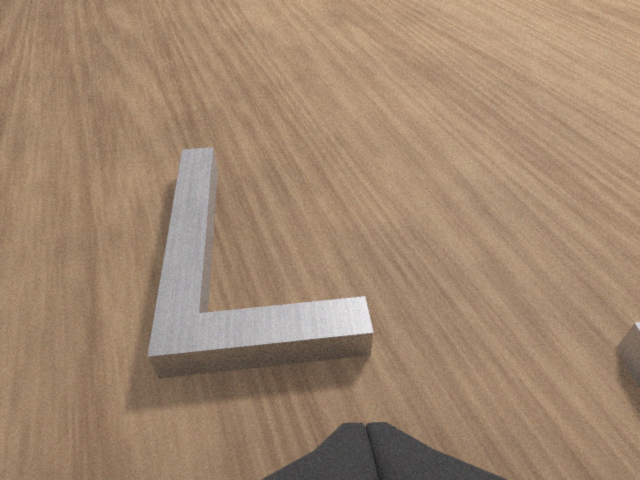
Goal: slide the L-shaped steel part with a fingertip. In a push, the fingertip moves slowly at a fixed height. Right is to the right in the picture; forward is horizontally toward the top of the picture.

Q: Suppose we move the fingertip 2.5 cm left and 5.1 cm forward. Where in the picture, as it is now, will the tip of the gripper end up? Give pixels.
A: (285, 299)

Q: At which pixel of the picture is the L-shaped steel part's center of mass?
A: (218, 268)

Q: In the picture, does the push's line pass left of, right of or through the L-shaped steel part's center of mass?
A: Right of it

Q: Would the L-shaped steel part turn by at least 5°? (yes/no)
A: yes
